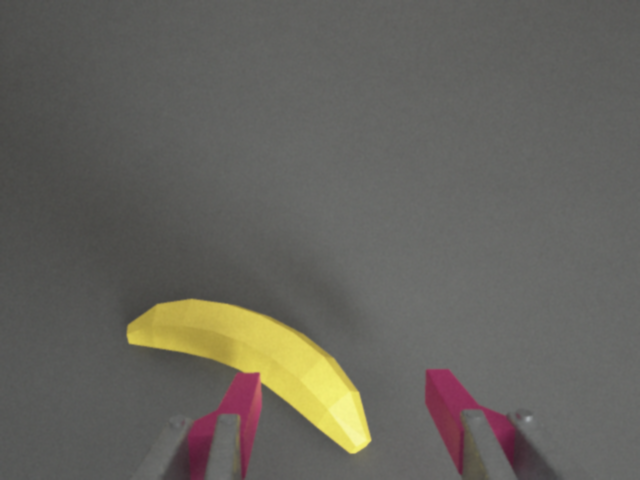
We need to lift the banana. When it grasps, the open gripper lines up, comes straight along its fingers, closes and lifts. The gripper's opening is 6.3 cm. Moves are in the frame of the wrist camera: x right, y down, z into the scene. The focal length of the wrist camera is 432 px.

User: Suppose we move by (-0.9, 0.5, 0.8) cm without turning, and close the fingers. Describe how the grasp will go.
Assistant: It slips out of the fingers as they lift.
